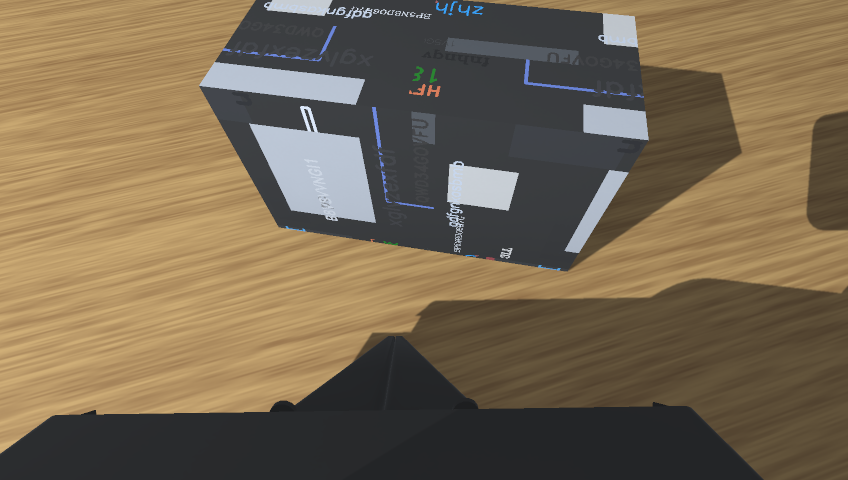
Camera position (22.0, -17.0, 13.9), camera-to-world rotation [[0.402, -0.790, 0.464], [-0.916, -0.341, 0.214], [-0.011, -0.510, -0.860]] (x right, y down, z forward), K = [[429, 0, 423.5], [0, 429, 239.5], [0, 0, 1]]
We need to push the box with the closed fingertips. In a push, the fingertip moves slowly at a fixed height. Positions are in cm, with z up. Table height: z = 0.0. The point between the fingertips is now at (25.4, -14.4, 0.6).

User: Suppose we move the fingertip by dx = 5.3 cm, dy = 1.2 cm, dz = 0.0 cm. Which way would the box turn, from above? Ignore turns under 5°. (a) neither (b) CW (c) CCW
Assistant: a

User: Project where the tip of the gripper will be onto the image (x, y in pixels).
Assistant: (428, 203)

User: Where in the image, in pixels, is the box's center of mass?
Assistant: (429, 138)
